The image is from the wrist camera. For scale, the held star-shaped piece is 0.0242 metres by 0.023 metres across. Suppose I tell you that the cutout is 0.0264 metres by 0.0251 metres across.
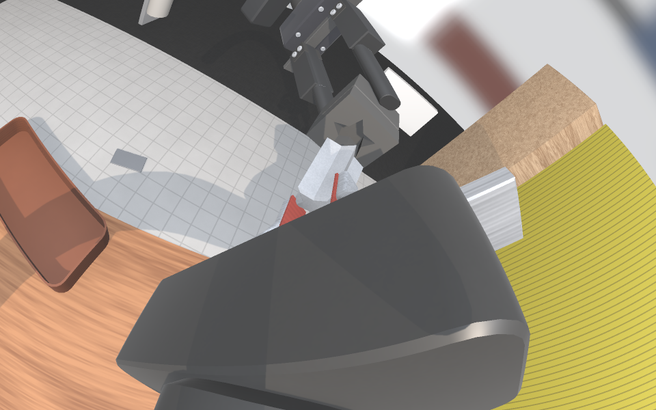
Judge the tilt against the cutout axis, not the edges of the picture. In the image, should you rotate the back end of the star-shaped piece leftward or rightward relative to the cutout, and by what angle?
Rightward, 6°
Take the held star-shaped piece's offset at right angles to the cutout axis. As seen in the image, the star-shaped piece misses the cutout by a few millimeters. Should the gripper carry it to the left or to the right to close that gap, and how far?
To the right, 1.9 mm
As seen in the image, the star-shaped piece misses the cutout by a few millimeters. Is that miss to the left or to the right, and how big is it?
To the left, 1.9 mm
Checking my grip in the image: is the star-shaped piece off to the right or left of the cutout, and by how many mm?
Left, 1.9 mm
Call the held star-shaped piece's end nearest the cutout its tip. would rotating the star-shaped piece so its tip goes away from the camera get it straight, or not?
yes
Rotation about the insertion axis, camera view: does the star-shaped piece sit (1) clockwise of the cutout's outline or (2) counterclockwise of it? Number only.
1
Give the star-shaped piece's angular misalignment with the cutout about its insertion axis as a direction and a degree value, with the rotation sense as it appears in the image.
clockwise 15 deg
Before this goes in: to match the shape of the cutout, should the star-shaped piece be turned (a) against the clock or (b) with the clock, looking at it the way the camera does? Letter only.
a
